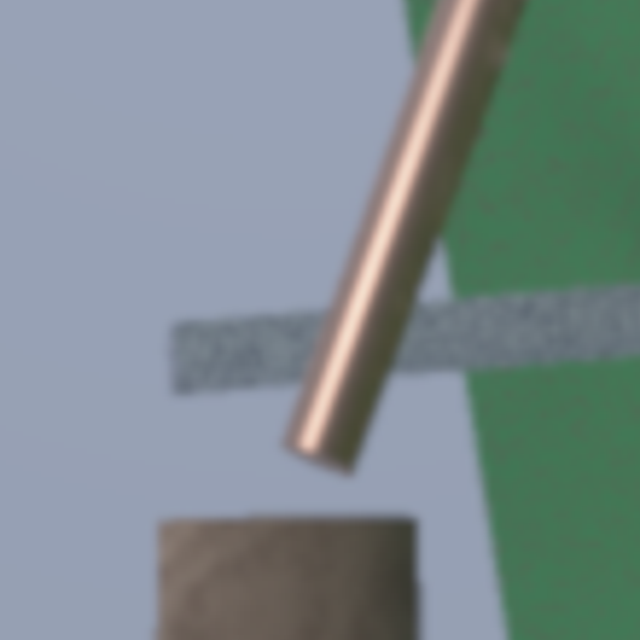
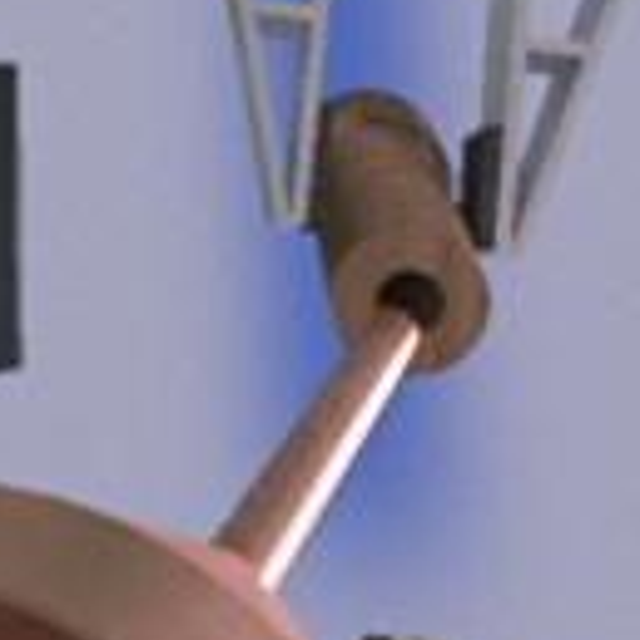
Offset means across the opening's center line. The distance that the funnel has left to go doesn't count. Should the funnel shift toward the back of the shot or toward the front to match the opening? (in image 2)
Toward the front
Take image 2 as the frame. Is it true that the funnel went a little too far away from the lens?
Yes
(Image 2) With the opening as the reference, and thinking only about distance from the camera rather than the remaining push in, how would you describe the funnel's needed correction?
Closer to the camera
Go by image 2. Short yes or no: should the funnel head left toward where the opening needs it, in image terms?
No
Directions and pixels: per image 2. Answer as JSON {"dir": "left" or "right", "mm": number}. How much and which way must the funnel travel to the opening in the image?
{"dir": "right", "mm": 3}
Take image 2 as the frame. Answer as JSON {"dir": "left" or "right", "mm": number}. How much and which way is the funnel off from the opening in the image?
{"dir": "left", "mm": 3}
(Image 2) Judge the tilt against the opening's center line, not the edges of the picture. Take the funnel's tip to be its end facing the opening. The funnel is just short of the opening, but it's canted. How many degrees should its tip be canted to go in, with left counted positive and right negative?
+22.7°
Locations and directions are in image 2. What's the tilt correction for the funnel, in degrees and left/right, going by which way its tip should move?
22.7° left
